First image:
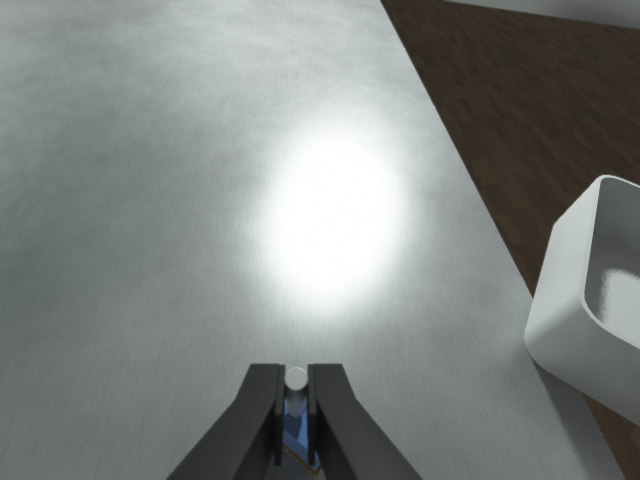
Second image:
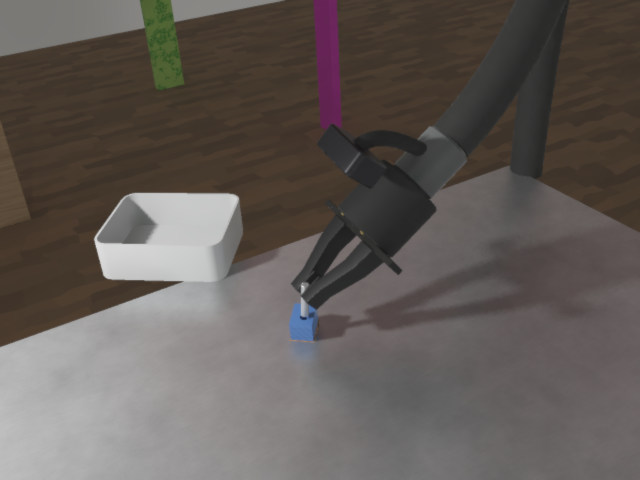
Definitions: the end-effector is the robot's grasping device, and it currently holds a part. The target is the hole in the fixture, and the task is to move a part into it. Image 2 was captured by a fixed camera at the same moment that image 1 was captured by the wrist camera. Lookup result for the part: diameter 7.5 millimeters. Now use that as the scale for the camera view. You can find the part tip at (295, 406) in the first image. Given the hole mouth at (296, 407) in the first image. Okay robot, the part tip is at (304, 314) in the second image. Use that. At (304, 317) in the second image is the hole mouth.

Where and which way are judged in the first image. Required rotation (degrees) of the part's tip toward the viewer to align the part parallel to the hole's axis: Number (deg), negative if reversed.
6

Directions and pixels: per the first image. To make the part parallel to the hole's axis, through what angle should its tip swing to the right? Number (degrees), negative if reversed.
0

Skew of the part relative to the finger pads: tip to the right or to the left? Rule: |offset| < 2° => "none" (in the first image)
none

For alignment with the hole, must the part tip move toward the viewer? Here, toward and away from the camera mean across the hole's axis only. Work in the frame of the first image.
No

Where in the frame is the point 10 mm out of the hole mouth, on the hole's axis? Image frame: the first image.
(296, 397)

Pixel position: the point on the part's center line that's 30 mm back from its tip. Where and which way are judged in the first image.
(296, 385)

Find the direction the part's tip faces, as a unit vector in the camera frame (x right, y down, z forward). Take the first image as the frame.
[-0.06, 0.61, 0.79]

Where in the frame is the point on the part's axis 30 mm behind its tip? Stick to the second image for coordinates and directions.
(305, 290)

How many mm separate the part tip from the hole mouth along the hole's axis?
2.7 mm

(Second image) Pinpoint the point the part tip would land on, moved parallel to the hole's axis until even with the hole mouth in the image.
(305, 316)

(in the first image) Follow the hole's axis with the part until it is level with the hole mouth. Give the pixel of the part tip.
(295, 409)
